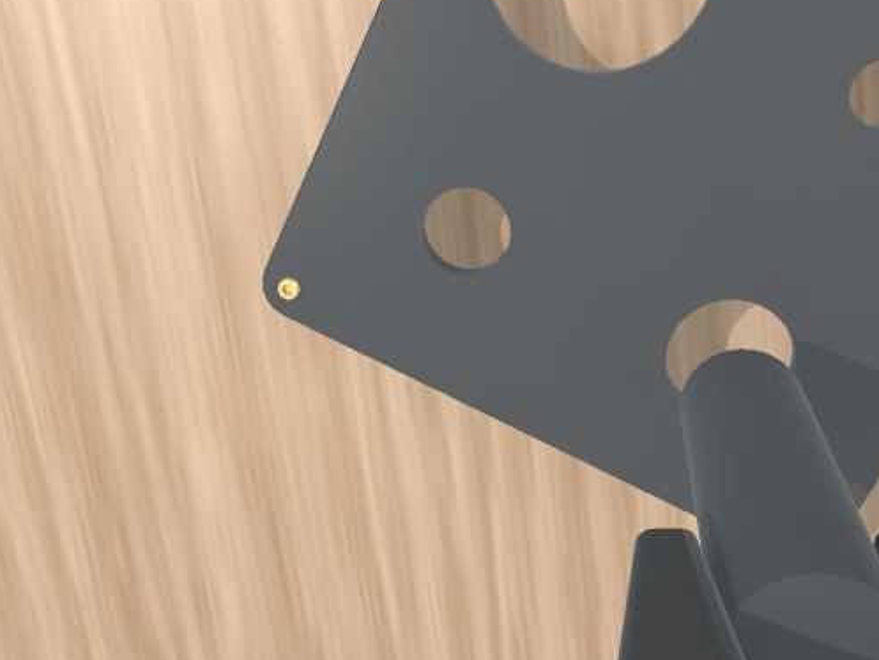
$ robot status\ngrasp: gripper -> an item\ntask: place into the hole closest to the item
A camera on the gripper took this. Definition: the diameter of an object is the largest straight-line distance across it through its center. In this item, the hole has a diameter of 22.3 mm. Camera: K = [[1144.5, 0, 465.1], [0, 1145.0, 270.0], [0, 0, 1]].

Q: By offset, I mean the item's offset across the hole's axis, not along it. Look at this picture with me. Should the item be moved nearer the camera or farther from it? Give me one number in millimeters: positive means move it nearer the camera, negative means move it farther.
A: +1.0 mm

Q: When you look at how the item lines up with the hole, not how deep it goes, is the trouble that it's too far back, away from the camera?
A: Yes
